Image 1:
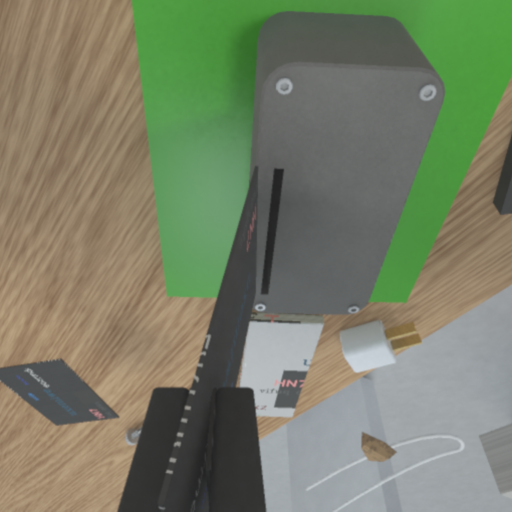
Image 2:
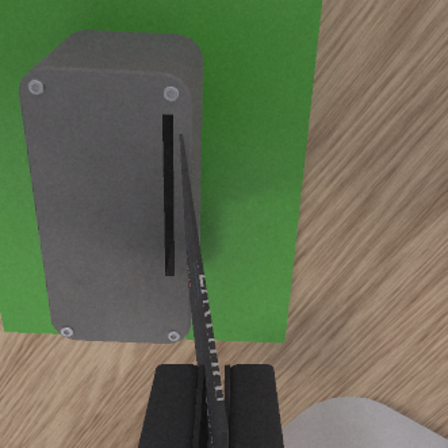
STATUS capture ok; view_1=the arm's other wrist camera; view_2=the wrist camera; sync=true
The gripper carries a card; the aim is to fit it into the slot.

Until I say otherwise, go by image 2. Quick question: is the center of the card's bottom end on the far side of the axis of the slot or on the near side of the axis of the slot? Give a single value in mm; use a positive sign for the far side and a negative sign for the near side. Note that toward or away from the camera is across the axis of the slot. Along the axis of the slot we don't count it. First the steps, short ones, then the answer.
Image 2: tip at (185, 216), slot at (168, 201)
Image 1: tip at (255, 237), slot at (270, 239)
Let g be the gap along the axis, d the offset away from image 2's camera, and s the offset to the right in image 2
s ≈ 5.7 mm
In image 2 it looks 3.2 mm out along the axis: 0.56 g + 0.83 d - 0.03 s = 3.2
In image 1 it looks -1.1 mm out along the axis: 0.69 g - 0.69 d - 0.22 s = -1.1
Solving: g = 2.6 mm, d = 2.3 mm
Final answer: 2.3
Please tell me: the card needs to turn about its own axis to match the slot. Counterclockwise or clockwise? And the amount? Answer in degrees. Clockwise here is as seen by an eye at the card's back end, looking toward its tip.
3° clockwise
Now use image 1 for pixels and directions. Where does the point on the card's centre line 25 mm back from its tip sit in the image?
(241, 297)
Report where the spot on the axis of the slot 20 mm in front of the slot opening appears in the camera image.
(273, 286)
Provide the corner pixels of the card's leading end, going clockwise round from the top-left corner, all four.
(255, 169), (258, 169), (256, 289), (253, 289)
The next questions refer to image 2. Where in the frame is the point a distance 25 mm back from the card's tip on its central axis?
(192, 273)
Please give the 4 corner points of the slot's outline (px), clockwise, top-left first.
(162, 113), (173, 114), (174, 276), (165, 275)
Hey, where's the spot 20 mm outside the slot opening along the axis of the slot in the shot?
(158, 243)
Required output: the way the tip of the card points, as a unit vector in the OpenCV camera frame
[-0.17, -0.42, 0.89]
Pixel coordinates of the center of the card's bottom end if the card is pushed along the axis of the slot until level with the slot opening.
(186, 211)
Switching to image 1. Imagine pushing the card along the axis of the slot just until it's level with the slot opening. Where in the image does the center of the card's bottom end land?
(255, 231)
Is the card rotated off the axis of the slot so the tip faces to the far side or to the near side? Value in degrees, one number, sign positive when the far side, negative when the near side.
1
